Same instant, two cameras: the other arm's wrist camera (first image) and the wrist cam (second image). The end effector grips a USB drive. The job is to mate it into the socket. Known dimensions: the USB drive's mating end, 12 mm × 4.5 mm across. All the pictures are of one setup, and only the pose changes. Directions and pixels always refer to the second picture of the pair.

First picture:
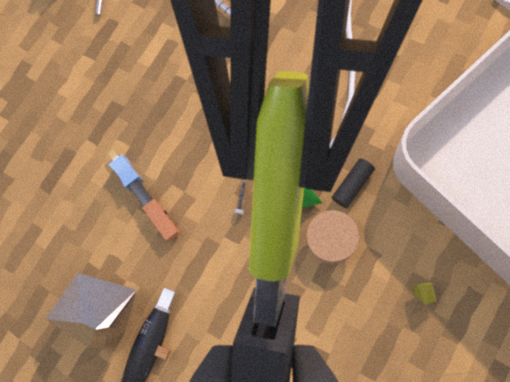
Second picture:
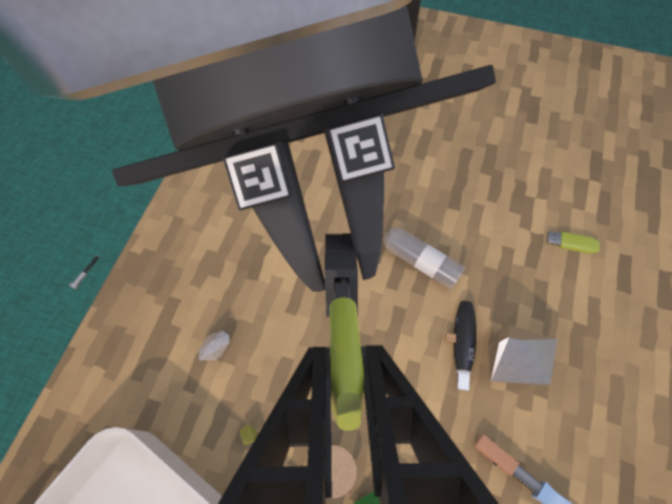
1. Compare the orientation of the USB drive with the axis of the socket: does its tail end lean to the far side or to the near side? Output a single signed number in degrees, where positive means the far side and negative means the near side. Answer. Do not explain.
0
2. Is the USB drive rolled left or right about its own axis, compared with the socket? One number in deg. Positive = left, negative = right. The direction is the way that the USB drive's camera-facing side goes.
0
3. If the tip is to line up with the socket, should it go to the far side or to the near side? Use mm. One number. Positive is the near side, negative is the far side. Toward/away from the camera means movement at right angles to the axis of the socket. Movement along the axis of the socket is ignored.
0.2
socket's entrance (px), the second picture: (341, 293)
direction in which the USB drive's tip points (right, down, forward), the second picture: [-0.02, -0.44, 0.90]

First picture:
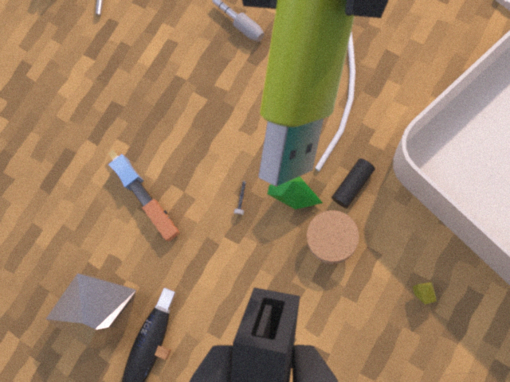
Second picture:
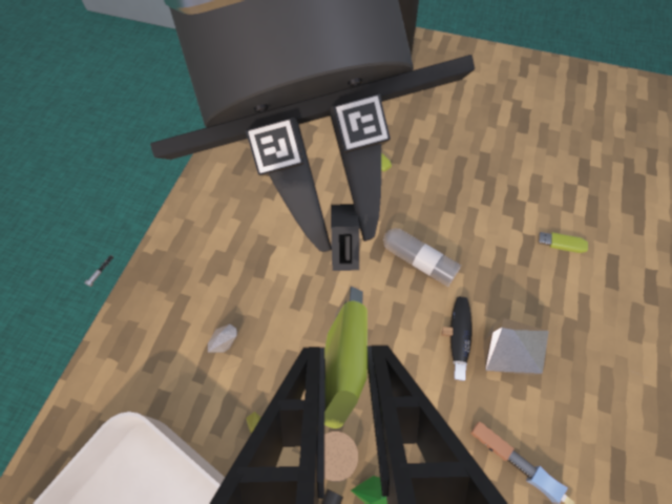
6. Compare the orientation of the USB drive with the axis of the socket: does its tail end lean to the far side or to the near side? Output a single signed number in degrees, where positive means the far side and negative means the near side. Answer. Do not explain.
0
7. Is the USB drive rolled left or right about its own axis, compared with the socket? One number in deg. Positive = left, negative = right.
-27
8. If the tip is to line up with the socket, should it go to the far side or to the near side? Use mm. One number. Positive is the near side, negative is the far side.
5.6
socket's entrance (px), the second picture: (345, 249)
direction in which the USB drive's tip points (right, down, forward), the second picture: [0.08, -0.40, 0.92]

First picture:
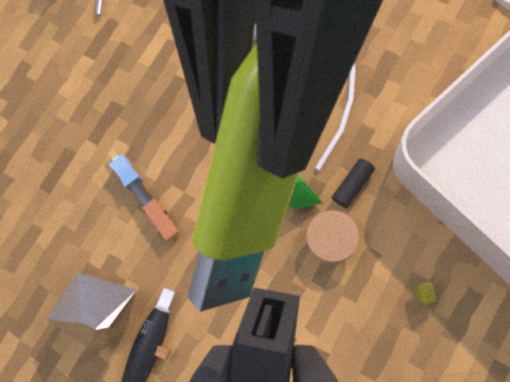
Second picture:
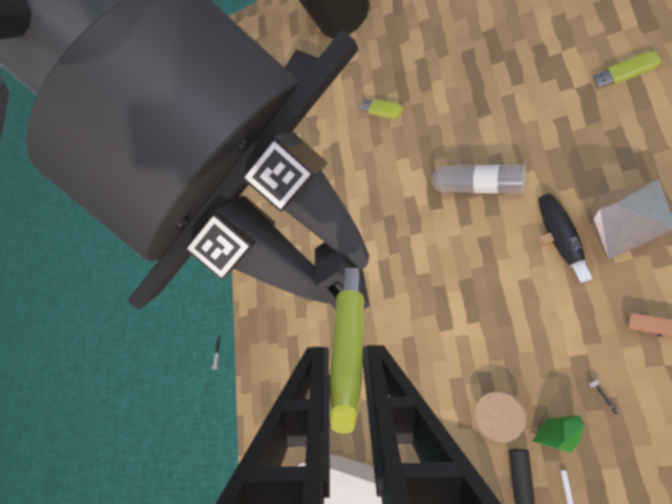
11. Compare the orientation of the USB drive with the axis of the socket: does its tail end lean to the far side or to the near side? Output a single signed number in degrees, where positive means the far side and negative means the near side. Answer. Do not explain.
9
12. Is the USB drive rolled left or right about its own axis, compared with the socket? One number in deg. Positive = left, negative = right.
-38
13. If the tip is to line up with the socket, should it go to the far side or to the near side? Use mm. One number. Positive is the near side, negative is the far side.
-11.5
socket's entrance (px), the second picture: (342, 296)
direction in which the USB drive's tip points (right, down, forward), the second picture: [0.07, -0.61, 0.79]
